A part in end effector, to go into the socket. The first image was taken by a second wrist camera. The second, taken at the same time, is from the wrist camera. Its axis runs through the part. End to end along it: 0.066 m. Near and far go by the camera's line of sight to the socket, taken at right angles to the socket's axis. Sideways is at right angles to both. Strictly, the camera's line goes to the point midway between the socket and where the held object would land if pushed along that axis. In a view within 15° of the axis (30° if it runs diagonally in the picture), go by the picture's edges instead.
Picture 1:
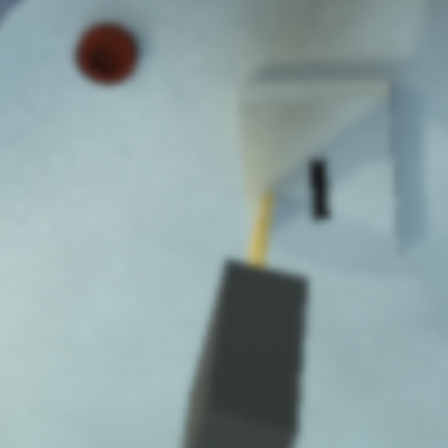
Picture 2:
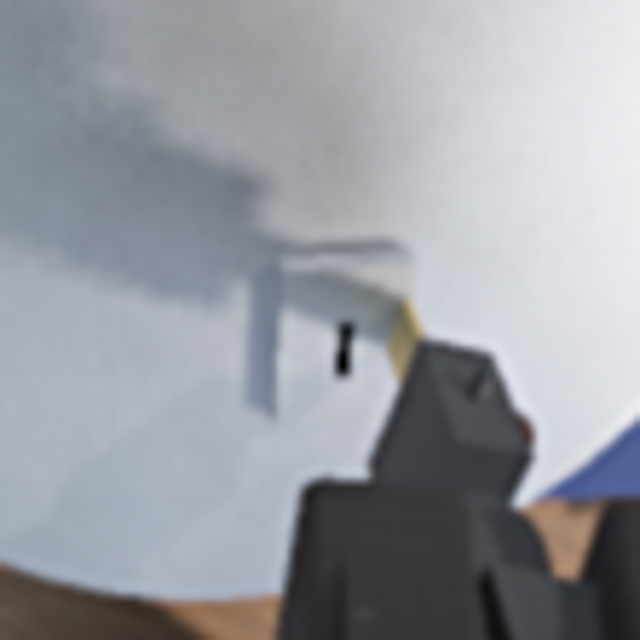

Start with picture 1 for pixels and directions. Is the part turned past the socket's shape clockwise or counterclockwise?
clockwise
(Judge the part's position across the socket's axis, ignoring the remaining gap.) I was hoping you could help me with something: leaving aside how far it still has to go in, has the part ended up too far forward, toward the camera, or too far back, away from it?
back
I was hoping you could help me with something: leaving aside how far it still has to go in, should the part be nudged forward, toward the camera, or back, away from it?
forward
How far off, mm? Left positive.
4.3 mm
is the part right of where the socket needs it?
no
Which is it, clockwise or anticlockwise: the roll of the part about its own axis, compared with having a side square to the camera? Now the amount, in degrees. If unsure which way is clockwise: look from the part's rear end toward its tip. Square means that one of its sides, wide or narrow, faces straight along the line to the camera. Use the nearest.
8° clockwise
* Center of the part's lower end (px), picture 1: (261, 216)
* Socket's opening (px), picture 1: (319, 189)
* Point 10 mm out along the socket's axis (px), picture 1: (314, 264)
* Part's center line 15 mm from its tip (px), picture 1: (248, 333)
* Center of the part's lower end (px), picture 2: (399, 324)
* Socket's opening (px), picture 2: (344, 350)
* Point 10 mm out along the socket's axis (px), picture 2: (358, 404)
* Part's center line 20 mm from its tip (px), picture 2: (437, 437)
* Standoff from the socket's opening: 0.1 mm
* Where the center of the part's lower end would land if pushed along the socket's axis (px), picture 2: (399, 324)
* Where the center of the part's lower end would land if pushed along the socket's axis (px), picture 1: (261, 215)
